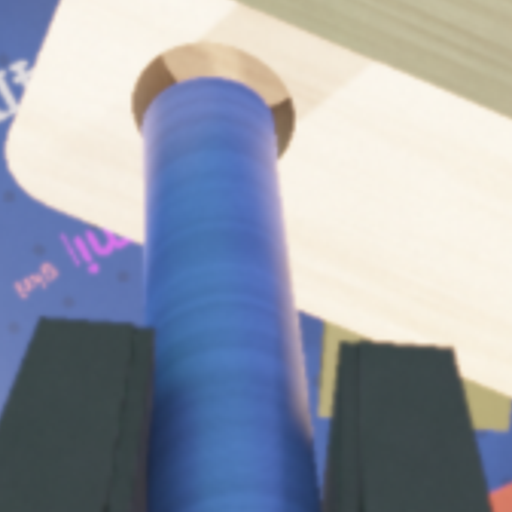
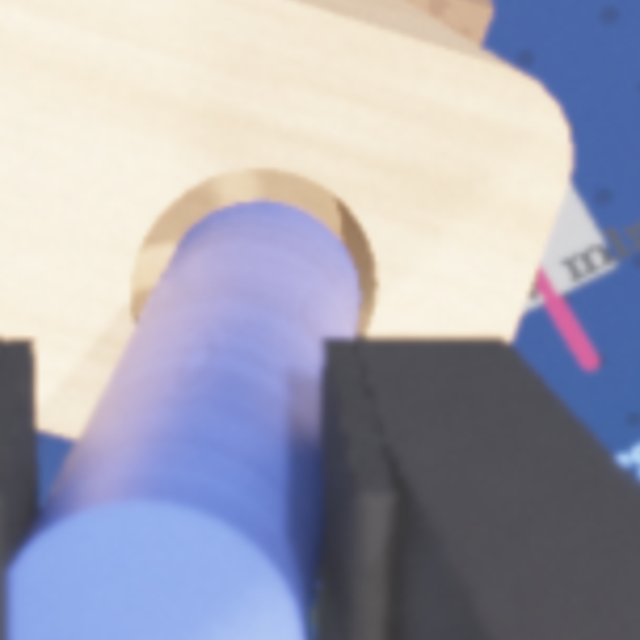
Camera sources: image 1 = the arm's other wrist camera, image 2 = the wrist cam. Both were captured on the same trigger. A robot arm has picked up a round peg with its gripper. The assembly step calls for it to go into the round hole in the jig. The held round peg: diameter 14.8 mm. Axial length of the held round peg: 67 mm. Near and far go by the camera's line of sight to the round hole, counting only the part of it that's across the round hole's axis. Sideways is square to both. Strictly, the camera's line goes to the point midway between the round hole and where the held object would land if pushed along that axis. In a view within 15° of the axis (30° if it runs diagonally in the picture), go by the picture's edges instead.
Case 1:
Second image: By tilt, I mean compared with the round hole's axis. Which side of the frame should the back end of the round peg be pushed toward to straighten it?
Right
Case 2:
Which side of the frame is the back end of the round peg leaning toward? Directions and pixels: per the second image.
Left
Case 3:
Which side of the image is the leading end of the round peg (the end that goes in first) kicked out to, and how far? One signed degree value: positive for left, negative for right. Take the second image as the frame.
-11°
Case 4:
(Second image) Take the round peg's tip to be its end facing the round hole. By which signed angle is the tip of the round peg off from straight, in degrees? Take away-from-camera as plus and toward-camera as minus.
+7°
